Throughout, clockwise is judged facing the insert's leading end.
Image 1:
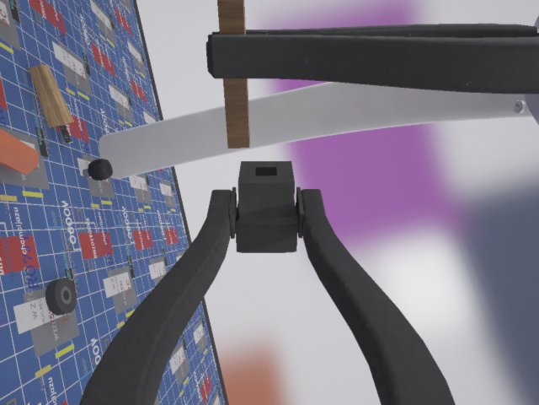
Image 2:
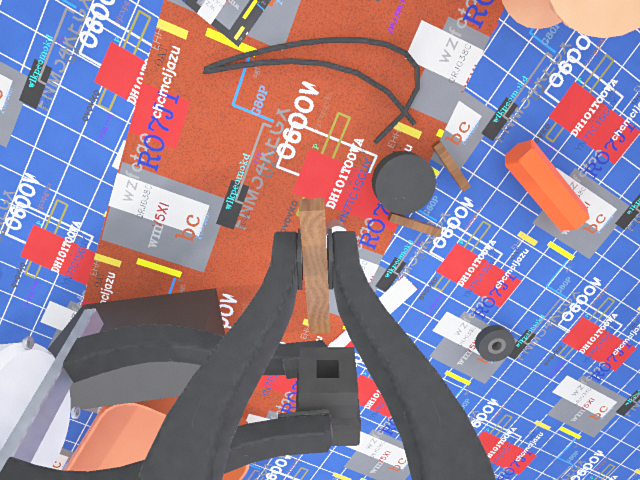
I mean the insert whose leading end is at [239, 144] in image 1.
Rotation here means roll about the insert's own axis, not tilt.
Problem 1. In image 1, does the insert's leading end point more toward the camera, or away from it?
away
